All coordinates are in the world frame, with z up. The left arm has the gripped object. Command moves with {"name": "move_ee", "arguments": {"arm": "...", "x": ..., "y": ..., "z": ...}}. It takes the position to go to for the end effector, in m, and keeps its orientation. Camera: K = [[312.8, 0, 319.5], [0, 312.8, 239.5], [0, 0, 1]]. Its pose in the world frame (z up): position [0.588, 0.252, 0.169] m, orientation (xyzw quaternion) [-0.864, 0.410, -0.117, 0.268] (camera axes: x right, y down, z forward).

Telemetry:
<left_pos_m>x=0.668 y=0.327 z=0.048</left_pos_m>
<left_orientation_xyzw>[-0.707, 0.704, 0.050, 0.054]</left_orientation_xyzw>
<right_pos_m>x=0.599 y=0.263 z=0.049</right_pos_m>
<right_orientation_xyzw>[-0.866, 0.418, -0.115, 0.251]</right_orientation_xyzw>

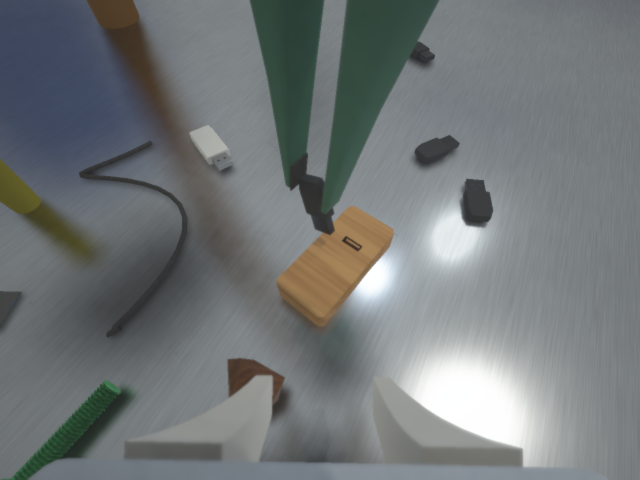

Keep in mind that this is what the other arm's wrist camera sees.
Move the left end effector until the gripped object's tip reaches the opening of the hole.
{"name": "move_ee", "arguments": {"arm": "left", "x": 0.676, "y": 0.313, "z": 0.039}}
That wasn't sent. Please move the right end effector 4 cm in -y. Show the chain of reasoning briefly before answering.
Now at x=0.599 y=0.263 z=0.049
Move by x=0.000 y=-0.040 z=0.000
x: 0.599 + 0.000 = 0.599
y: 0.263 - 0.040 = 0.223
z: 0.049 + 0.000 = 0.049
Answer: {"name": "move_ee", "arguments": {"arm": "right", "x": 0.599, "y": 0.223, "z": 0.049}}
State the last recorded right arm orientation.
[-0.866, 0.418, -0.115, 0.251]
